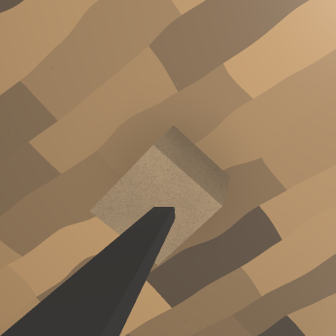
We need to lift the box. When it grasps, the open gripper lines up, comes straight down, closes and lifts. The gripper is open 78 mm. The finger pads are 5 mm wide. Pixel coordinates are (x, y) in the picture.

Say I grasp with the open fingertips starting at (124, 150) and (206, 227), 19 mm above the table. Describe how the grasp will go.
It's held firmly, and lifts cleanly.
